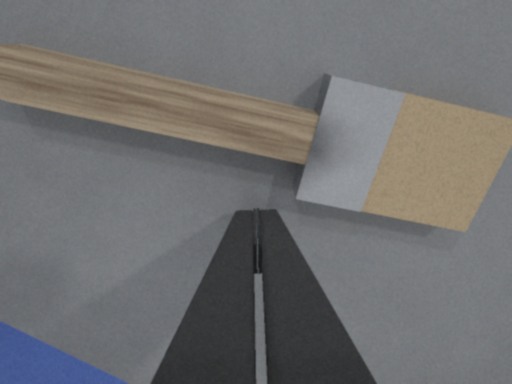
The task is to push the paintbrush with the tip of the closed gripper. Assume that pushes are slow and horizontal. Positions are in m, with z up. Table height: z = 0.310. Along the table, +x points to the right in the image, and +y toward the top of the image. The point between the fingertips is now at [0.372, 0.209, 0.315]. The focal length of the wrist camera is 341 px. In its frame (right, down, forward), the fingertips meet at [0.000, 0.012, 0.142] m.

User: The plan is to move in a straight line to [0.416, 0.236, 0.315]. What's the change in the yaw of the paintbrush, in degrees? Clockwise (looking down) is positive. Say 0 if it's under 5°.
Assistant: -15

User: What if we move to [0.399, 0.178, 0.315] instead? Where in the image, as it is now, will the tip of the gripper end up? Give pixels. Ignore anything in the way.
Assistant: [316, 282]

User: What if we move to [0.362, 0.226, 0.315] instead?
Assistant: [232, 185]
